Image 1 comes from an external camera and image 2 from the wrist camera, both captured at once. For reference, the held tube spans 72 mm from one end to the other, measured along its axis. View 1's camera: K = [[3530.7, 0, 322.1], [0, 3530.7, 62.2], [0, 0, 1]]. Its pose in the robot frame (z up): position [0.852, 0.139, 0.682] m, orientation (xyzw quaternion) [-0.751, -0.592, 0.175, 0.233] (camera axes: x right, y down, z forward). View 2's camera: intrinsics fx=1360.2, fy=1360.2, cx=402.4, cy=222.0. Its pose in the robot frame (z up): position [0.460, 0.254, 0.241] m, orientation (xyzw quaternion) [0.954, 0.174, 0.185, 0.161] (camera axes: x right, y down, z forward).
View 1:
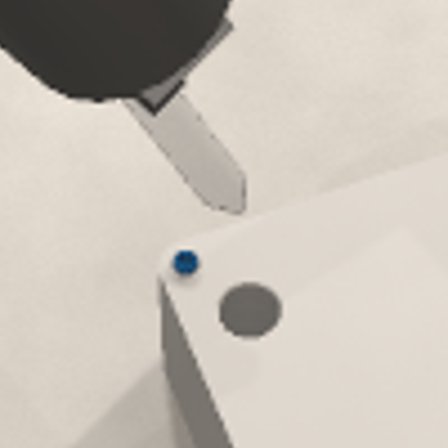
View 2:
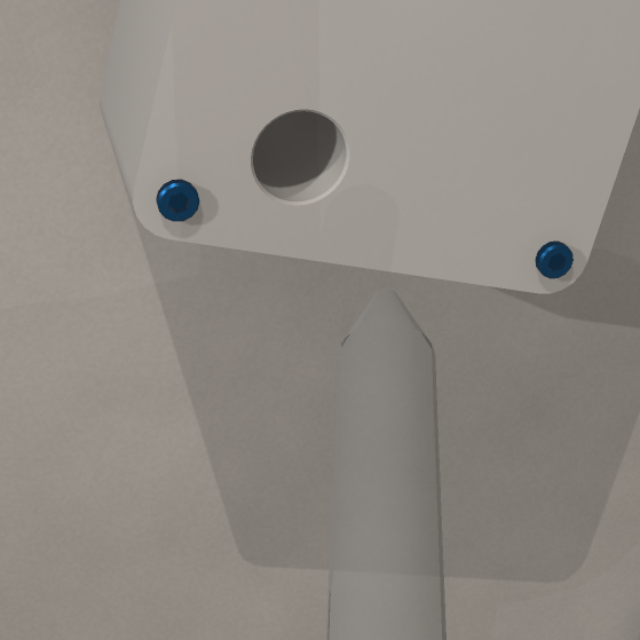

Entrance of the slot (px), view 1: (249, 310)
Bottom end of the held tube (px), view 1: (241, 209)
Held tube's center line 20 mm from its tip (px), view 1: (196, 153)
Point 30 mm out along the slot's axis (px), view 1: (248, 230)
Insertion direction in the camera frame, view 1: [-0.01, 0.56, 0.83]
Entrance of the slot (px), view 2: (300, 158)
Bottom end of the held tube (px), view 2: (386, 297)
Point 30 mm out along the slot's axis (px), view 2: (365, 250)
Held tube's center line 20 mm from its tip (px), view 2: (386, 448)
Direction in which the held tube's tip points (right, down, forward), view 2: [-0.01, -0.64, 0.77]
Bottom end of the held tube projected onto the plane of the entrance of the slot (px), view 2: (298, 169)
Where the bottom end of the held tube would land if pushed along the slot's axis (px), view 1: (242, 313)
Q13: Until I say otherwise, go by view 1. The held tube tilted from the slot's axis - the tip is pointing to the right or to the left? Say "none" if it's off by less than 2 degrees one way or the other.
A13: Right
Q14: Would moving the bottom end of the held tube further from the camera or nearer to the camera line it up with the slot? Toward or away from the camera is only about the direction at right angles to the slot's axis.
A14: Further
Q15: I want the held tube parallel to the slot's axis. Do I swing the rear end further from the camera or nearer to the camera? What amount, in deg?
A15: 3 degrees nearer
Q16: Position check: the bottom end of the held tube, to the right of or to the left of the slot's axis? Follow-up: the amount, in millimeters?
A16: 1.4 mm left
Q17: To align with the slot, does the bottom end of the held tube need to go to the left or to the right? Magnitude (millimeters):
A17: 1.4 mm right
